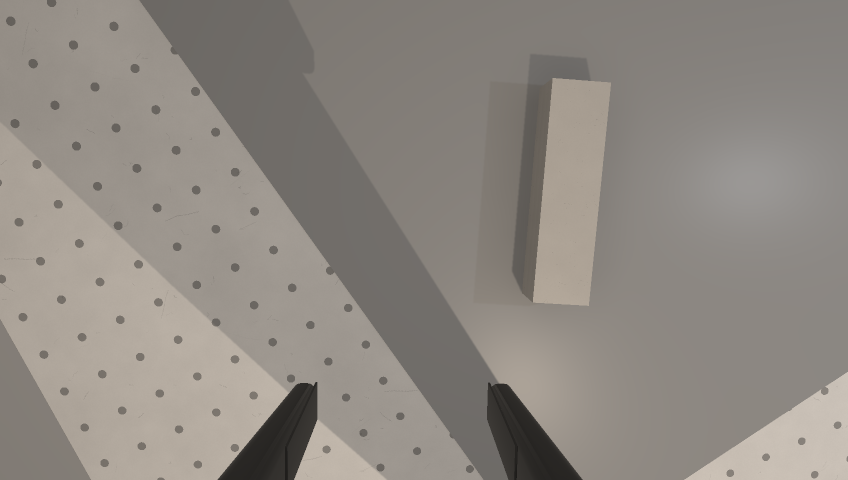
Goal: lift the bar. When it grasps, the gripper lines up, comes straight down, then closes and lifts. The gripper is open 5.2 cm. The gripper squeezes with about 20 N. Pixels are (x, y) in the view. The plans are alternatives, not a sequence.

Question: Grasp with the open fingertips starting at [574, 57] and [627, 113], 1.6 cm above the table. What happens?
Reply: A finger catches its edge, and pushes it aside.

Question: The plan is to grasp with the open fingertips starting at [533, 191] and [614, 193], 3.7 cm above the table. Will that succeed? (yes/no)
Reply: no

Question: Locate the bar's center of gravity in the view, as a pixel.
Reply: [563, 194]

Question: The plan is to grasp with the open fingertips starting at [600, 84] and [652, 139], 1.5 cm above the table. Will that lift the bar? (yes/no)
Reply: no

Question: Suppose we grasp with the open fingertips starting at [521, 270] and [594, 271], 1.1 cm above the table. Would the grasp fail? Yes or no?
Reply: No

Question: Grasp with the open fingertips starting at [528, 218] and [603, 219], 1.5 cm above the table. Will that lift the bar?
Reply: Yes
